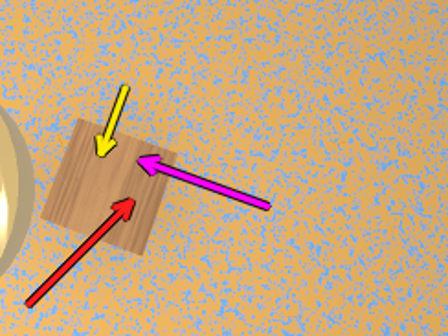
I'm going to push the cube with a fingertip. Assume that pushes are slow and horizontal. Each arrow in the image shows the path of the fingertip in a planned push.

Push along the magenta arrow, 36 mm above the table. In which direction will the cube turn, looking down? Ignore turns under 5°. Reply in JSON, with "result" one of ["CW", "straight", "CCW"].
{"result": "CCW"}
